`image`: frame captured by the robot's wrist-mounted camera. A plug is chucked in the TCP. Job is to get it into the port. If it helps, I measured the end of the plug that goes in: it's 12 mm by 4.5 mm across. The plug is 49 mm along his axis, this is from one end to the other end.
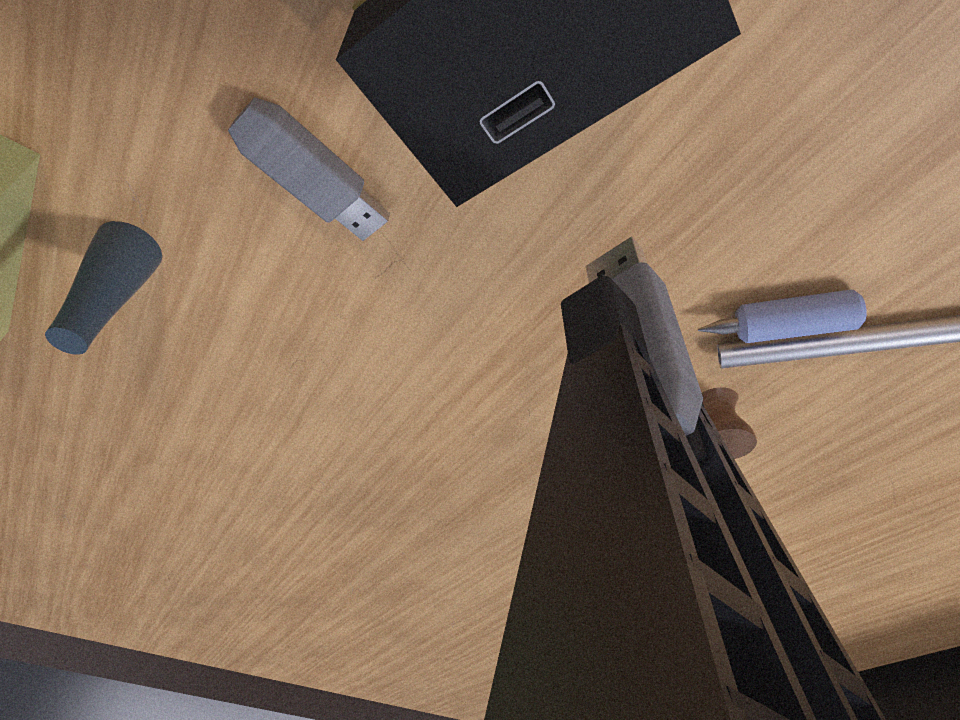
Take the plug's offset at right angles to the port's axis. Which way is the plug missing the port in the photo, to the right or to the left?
It's missing it to the right.

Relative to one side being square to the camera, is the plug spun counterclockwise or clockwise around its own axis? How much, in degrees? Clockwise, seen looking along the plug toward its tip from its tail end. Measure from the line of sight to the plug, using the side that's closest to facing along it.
22 degrees counterclockwise

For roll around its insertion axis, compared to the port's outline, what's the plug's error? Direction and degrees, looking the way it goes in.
Counterclockwise 7°

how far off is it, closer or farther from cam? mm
farther, 36.4 mm

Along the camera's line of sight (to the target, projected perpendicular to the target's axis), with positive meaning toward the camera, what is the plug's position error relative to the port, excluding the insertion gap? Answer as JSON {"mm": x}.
{"mm": -36.4}

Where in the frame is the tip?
(613, 257)

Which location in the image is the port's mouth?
(516, 113)

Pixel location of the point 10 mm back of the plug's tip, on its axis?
(620, 286)

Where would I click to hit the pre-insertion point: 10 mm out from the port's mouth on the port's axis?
(519, 139)

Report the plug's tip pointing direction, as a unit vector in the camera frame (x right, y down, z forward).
[-0.01, -0.71, 0.70]

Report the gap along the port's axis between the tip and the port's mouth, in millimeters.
1.4

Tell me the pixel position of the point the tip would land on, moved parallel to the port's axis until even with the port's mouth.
(612, 253)

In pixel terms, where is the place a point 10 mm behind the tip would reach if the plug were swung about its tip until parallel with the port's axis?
(620, 286)
